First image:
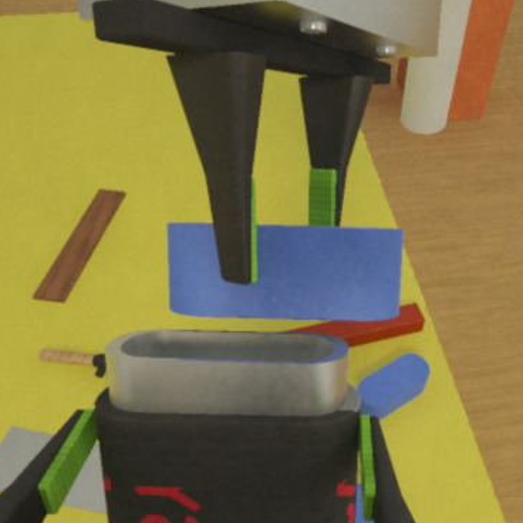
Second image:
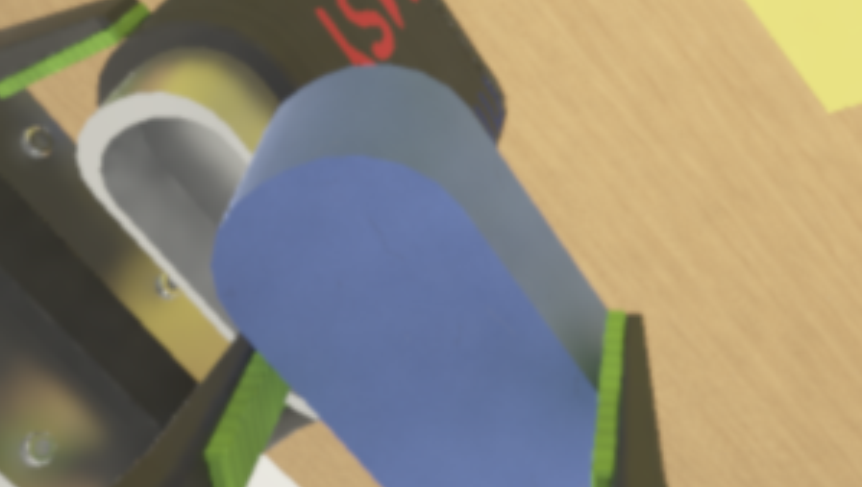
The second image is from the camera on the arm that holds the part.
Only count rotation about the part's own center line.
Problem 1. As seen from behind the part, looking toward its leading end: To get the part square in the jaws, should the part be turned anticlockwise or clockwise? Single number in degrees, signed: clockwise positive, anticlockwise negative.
30
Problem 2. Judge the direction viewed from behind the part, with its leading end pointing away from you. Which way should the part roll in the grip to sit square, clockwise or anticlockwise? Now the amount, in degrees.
Clockwise, 30°
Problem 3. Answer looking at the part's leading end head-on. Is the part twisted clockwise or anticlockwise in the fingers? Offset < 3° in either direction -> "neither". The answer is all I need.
Clockwise
